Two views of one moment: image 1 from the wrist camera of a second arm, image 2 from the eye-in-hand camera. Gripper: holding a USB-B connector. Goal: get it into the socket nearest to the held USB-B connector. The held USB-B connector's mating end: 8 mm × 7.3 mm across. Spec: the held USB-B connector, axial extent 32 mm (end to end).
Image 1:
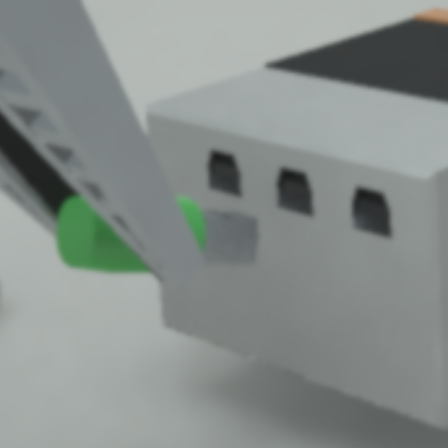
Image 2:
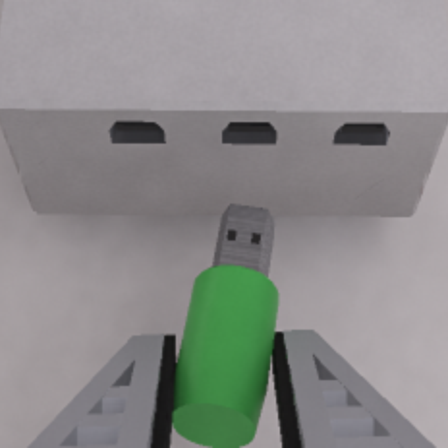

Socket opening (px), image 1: [294, 191]
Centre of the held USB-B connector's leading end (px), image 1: [244, 236]
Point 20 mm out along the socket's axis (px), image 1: [207, 225]
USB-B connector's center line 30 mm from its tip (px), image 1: [87, 232]
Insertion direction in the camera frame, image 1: [0.66, -0.21, 0.72]
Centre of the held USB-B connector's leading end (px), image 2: [248, 220]
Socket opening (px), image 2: [249, 133]
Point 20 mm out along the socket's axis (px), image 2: [249, 263]
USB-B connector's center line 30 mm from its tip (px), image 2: [216, 410]
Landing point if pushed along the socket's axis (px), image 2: [248, 145]
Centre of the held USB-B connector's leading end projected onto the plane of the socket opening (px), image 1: [295, 215]
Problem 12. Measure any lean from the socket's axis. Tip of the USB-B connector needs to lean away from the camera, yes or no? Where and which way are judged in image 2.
No
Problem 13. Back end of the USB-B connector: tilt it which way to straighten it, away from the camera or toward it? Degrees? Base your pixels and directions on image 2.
Away from the camera, 17°
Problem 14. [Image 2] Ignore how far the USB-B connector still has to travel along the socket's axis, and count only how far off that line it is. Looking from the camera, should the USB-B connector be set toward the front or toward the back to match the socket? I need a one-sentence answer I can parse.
It should be set toward the front.
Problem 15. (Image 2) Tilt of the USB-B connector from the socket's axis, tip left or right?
Right
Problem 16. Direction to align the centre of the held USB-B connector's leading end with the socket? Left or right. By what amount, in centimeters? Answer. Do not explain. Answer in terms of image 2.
Right, 0.02 cm
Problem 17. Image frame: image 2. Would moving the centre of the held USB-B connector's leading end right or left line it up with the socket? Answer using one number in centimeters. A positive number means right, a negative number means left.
0.02
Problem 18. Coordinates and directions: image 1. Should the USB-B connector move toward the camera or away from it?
toward
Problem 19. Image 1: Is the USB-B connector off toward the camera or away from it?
away
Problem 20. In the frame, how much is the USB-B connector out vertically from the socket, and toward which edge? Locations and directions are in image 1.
3.9 mm, toward the bottom edge
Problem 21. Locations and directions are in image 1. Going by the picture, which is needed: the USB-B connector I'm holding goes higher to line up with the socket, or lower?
higher
